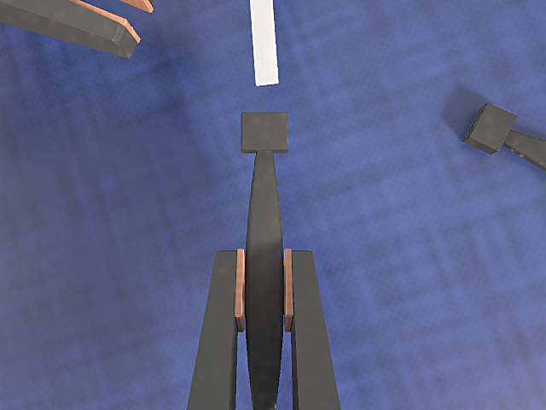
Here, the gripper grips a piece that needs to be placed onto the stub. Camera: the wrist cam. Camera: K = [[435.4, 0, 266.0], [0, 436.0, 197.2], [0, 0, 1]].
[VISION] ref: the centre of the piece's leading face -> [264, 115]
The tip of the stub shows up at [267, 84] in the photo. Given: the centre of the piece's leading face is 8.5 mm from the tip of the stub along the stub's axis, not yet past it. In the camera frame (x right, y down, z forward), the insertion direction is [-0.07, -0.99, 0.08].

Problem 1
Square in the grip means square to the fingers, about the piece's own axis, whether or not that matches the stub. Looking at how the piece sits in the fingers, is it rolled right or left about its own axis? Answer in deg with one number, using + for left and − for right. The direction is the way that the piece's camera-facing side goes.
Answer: -1
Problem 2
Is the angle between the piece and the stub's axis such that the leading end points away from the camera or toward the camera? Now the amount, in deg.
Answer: Toward, 2°
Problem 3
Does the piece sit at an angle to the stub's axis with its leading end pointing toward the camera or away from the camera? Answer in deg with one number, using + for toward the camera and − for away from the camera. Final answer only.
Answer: +2
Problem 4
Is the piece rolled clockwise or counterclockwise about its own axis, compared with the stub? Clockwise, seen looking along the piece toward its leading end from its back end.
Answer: Clockwise
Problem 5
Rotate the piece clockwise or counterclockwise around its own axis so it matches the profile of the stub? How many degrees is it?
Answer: Counterclockwise, 9°
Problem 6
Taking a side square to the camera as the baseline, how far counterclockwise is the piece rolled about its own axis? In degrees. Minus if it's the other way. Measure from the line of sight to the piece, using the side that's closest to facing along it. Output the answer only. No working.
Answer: 0
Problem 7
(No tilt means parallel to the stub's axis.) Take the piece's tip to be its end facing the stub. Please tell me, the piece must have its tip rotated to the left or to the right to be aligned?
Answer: To the left.
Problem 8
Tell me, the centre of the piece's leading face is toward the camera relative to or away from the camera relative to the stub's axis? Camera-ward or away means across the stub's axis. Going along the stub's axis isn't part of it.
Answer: Toward
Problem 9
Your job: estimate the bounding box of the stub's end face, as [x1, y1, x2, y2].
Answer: [255, 82, 278, 86]
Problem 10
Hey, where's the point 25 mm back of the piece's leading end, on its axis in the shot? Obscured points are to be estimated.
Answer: [264, 215]
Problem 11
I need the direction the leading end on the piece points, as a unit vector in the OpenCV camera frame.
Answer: [0.00, -1.00, 0.04]
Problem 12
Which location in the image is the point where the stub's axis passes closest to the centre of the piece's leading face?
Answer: [269, 116]
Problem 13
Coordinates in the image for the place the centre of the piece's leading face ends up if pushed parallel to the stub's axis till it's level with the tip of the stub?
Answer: [262, 82]
